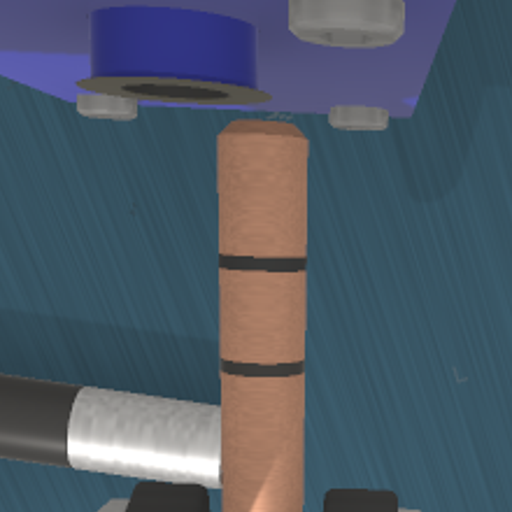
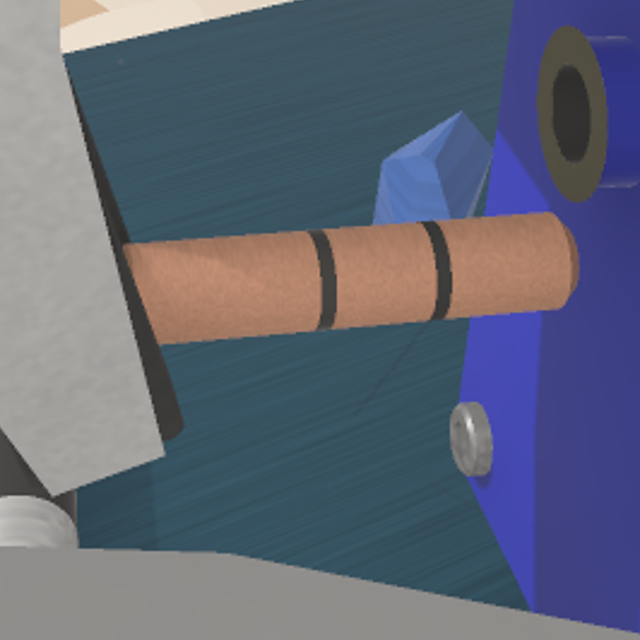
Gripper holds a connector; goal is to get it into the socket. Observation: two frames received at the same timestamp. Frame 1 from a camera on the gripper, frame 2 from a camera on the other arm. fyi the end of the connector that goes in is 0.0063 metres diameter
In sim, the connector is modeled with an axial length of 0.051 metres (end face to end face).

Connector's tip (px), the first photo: (263, 123)
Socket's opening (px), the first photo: (176, 91)
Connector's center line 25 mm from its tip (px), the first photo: (262, 465)
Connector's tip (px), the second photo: (565, 259)
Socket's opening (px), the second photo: (571, 114)
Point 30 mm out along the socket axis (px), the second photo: (119, 140)
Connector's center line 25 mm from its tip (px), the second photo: (192, 290)
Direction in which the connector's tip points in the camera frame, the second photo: [0.97, -0.05, 0.23]
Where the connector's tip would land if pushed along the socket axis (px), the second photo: (577, 258)
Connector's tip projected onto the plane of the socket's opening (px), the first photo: (263, 110)

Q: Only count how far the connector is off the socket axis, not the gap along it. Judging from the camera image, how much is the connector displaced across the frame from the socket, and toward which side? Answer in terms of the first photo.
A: 5.6 mm toward the right

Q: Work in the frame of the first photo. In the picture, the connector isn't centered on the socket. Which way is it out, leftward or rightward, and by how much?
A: Rightward, 5.6 mm

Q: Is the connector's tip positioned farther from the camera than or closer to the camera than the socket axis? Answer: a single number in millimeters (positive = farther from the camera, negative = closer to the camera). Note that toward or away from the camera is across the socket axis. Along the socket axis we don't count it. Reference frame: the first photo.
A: 7.7

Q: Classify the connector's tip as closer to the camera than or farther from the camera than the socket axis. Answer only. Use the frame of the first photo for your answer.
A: Farther
